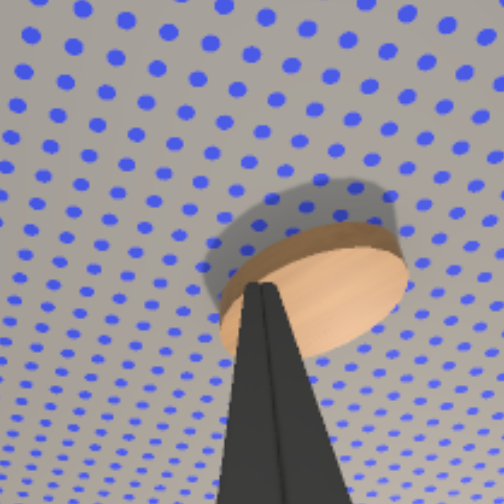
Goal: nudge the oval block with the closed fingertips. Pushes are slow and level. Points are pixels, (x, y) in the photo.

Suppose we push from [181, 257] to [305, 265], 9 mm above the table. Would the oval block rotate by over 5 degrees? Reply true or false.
true
